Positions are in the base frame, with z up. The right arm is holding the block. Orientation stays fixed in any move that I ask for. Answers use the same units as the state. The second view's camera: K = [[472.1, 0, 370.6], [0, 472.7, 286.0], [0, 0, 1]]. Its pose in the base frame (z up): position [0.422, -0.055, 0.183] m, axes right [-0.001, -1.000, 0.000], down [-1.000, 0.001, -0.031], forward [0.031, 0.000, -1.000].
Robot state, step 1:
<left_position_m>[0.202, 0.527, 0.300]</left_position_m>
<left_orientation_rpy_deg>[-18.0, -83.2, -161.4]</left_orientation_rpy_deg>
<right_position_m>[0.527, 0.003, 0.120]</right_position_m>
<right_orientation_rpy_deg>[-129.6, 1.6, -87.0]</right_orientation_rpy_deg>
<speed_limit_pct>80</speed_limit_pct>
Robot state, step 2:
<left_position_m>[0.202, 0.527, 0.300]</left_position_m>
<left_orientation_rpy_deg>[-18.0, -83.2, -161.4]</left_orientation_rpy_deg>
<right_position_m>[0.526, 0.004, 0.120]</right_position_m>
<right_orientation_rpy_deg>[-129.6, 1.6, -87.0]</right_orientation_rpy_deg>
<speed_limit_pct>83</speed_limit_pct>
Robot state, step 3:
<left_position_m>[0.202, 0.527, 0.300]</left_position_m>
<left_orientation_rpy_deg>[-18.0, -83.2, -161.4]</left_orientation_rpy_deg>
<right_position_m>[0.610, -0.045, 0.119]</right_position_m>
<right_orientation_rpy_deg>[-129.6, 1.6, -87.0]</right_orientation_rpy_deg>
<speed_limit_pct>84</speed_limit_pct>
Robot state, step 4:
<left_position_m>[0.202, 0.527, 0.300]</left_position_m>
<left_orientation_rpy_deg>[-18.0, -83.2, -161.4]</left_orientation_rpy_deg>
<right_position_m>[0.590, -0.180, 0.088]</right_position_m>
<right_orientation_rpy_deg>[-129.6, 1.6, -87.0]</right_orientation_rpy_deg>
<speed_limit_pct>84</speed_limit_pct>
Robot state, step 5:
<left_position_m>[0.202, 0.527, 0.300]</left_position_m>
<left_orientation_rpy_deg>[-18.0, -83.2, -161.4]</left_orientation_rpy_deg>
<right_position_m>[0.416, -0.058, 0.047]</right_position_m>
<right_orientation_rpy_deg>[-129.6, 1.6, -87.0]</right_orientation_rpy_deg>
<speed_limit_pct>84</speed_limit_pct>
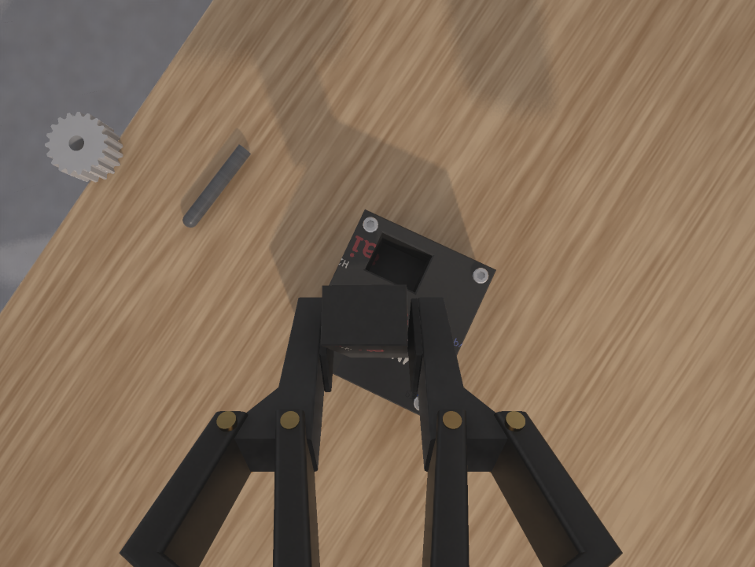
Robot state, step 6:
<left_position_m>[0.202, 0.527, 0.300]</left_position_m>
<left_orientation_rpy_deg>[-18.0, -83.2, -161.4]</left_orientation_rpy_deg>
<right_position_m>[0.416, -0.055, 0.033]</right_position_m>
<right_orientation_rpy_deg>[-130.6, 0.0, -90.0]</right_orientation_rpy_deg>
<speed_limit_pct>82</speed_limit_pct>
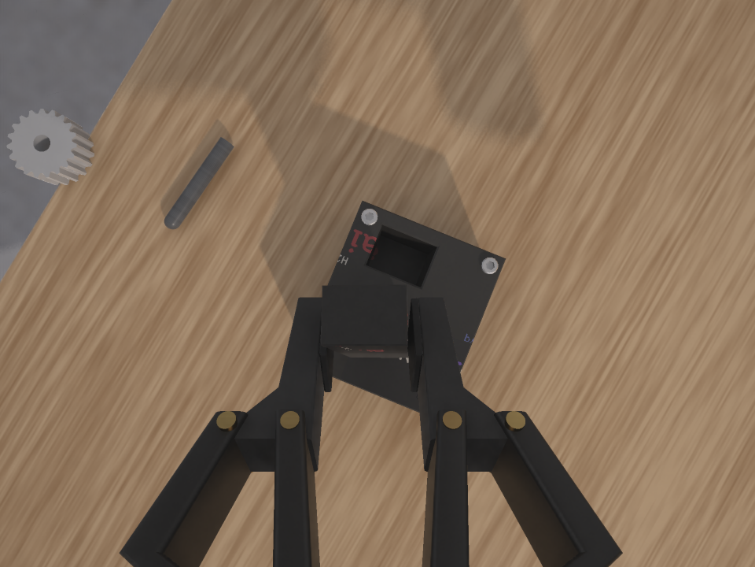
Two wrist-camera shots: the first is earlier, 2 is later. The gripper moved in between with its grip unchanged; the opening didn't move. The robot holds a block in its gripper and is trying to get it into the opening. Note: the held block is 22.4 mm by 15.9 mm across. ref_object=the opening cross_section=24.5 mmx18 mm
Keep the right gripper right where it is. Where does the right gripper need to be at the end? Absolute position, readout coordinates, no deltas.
[0.416, -0.055, 0.033]
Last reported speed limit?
82%
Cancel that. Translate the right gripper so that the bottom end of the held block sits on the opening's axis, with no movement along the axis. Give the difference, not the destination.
[0.033, -0.009, 0.000]
